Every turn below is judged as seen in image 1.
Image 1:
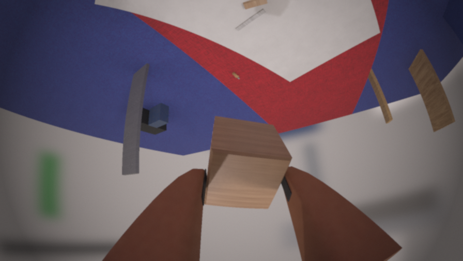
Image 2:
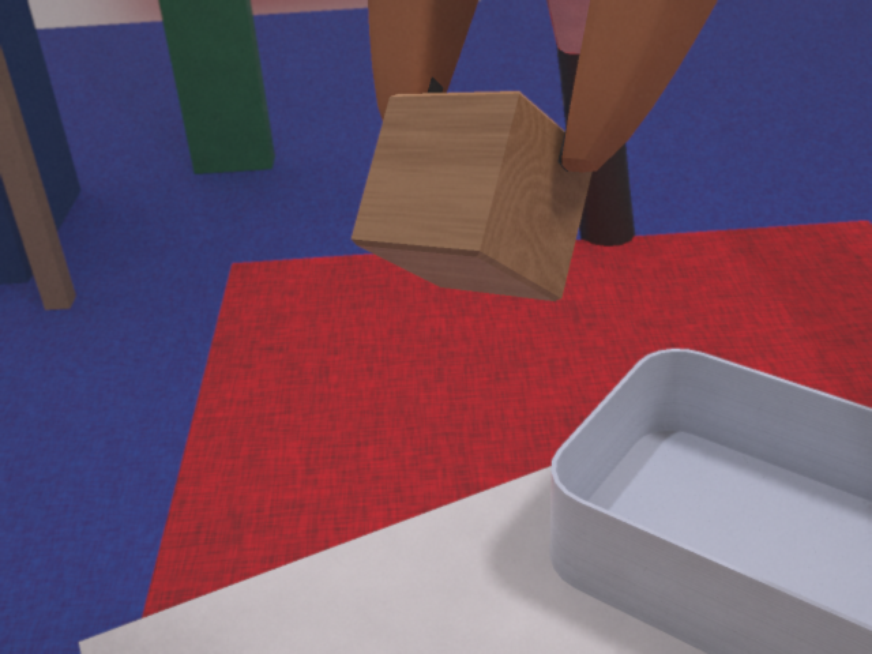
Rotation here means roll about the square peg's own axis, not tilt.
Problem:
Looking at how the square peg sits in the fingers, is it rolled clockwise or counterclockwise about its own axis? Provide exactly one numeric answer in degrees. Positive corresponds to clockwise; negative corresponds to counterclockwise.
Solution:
+9

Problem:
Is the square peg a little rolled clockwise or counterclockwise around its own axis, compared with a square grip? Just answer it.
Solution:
Clockwise
